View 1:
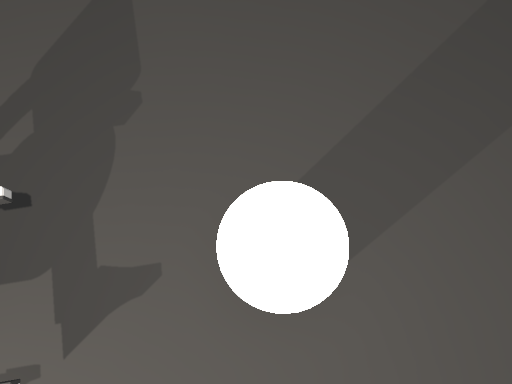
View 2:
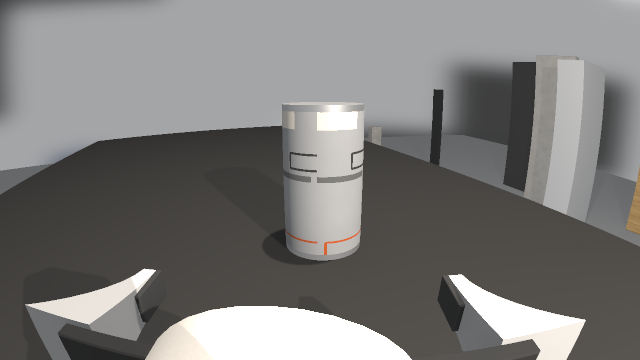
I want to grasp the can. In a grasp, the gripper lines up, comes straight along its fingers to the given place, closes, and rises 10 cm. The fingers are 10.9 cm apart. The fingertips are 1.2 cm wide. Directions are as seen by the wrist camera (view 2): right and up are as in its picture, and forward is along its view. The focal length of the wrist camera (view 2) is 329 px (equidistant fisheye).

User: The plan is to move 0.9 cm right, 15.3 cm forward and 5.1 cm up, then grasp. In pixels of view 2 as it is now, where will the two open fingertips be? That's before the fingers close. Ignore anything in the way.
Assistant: (255, 168) and (386, 168)

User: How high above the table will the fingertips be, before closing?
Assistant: 6.9 cm

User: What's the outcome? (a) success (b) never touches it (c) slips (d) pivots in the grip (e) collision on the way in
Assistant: a

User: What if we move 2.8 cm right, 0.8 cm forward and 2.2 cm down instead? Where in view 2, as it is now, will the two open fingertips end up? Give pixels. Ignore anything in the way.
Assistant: (238, 329) and (486, 322)

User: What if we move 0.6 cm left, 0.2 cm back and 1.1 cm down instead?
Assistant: (152, 307) and (423, 317)

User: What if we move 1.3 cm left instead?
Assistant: (138, 279) and (408, 290)

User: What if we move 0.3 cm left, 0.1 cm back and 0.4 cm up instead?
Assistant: (156, 272) and (433, 278)

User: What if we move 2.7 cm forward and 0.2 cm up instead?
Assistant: (189, 261) and (419, 264)

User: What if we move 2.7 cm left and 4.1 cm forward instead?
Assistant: (155, 256) and (359, 264)

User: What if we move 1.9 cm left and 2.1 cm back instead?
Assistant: (99, 291) and (406, 311)
